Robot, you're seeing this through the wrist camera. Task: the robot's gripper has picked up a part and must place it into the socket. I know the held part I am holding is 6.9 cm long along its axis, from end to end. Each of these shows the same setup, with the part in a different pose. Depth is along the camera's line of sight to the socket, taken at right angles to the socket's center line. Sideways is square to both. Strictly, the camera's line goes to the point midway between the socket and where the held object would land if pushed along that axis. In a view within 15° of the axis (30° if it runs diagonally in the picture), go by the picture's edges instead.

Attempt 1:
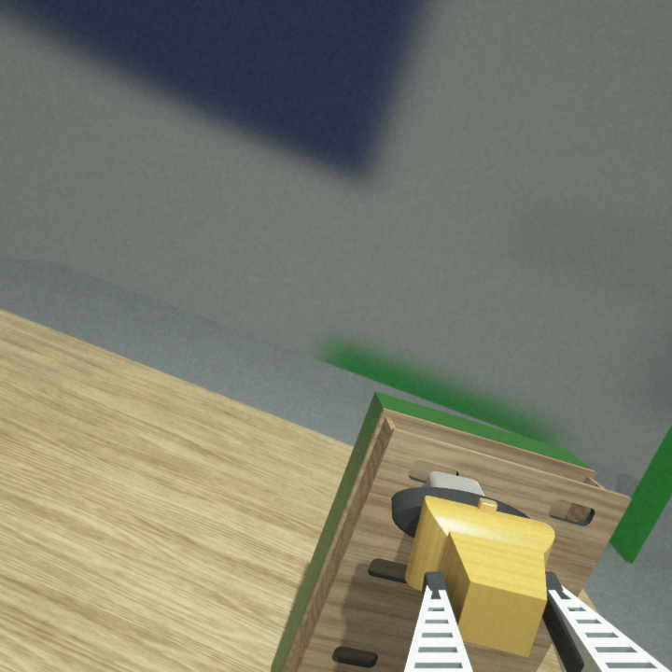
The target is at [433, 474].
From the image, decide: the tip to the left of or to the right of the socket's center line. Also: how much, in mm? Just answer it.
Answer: right, 4.8 mm
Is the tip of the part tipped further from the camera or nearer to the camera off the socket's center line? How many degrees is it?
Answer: further, 9°
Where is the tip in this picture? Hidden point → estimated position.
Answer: [452, 484]

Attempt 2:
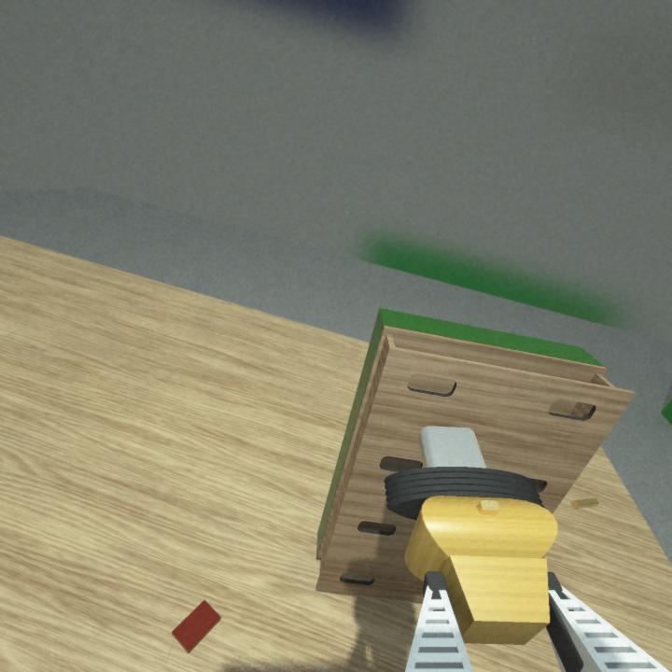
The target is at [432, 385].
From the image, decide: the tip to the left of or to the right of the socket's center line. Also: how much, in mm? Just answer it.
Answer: left, 2.0 mm
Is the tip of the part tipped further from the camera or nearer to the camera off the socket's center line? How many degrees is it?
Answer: nearer, 8°
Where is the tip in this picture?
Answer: [445, 434]

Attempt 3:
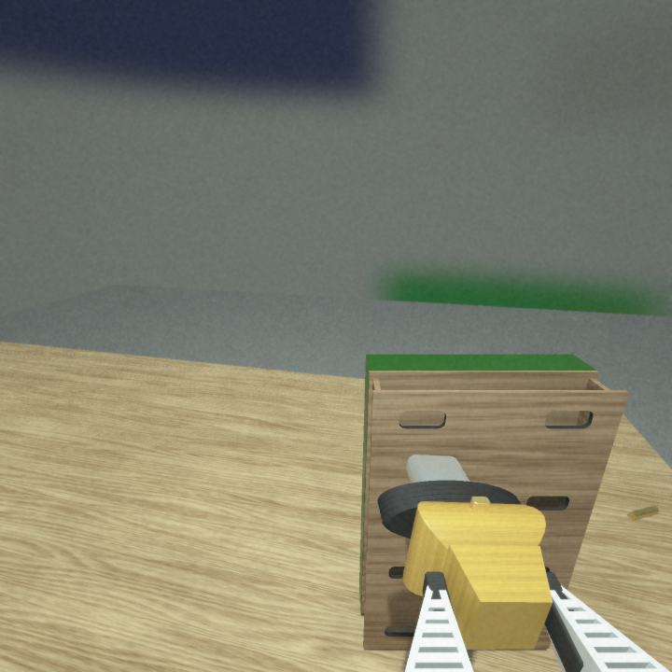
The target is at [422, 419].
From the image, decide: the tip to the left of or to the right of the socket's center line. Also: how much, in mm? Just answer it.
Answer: left, 3.2 mm
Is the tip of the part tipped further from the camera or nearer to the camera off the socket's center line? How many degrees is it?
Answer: 0°
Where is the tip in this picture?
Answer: [431, 464]

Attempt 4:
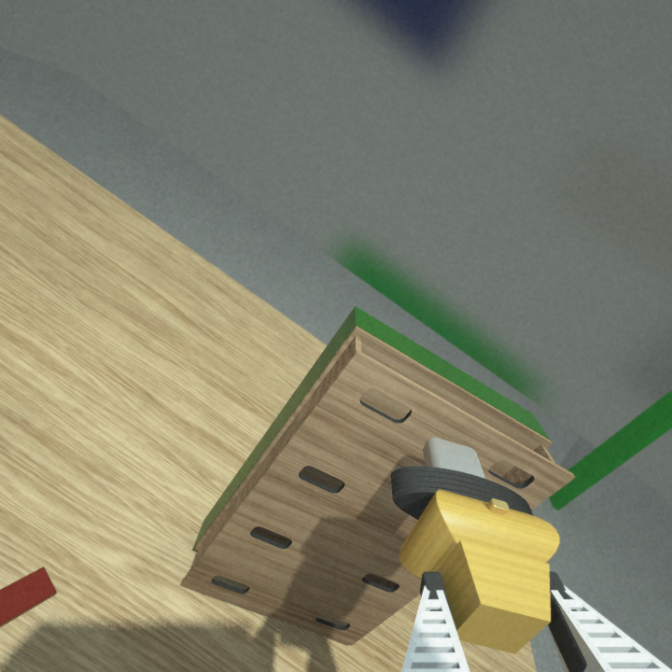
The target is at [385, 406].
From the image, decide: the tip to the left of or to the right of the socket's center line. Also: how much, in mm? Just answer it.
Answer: right, 22.0 mm
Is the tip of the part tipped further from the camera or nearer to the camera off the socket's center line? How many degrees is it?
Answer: further, 1°
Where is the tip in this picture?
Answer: [449, 450]

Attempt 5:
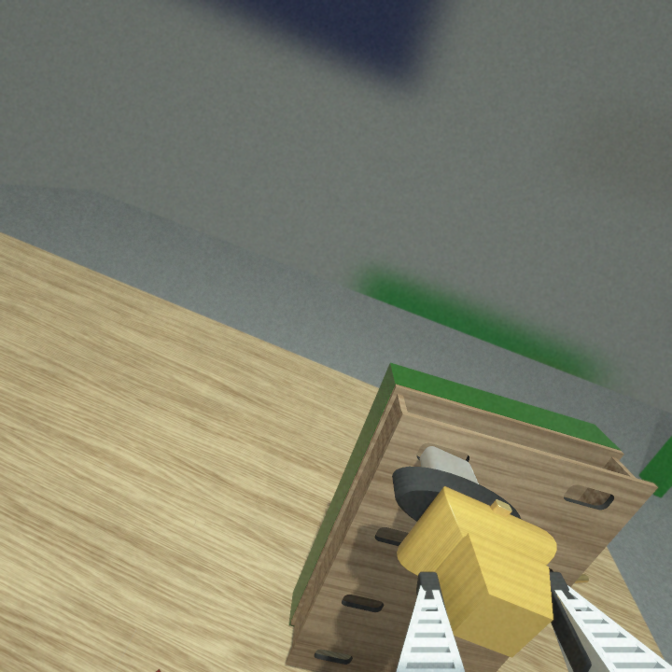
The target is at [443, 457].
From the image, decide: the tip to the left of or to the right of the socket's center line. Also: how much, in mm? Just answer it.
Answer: 0.0 mm
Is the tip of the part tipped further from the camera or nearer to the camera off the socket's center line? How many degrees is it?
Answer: further, 3°
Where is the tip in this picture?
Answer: [444, 461]

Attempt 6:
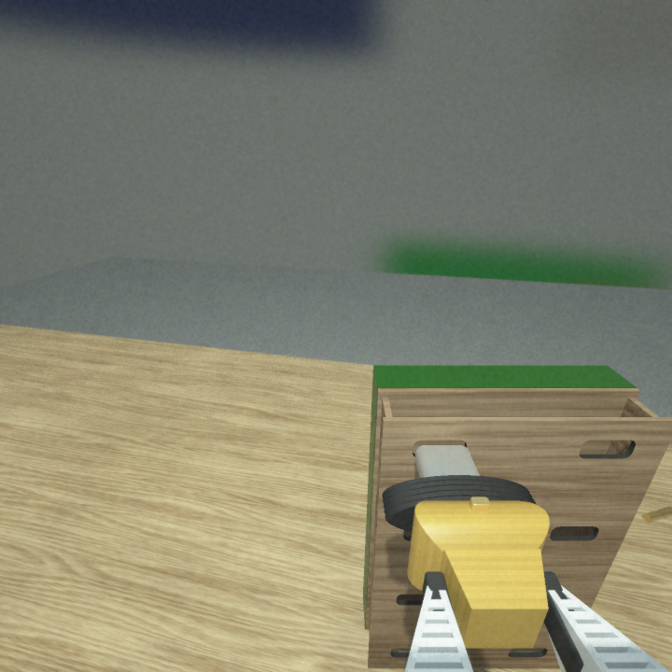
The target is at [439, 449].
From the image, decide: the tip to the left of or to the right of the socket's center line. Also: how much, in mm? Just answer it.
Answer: 0.0 mm
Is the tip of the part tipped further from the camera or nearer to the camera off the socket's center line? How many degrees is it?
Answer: 0°
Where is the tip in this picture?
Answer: [440, 453]

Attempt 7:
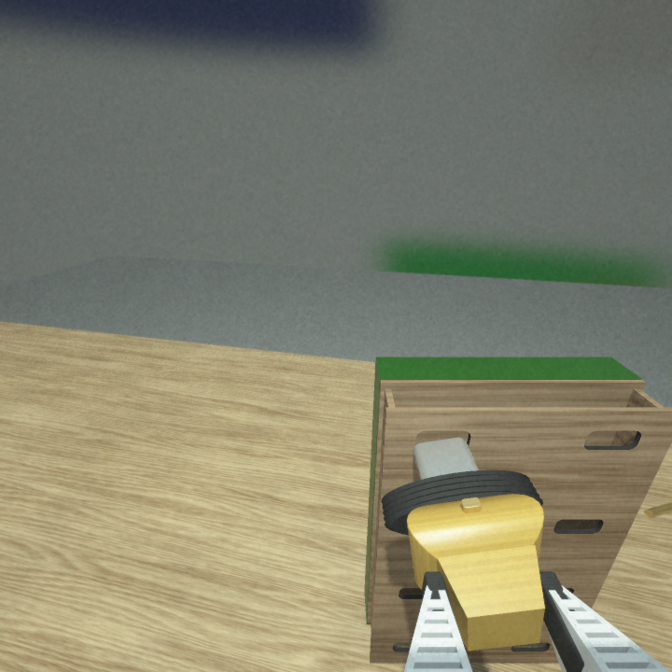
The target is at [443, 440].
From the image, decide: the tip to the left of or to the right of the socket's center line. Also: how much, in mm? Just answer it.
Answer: left, 2.7 mm
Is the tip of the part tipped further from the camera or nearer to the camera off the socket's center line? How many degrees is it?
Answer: nearer, 3°
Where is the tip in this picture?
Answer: [439, 448]

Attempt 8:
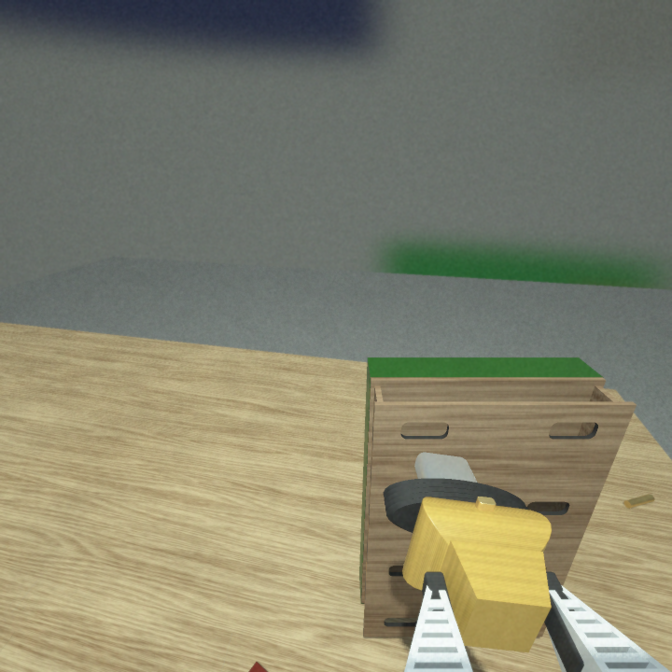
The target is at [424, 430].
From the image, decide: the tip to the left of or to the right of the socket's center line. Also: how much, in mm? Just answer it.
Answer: right, 2.0 mm
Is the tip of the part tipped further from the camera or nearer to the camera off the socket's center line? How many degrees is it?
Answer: further, 5°
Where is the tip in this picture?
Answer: [440, 463]
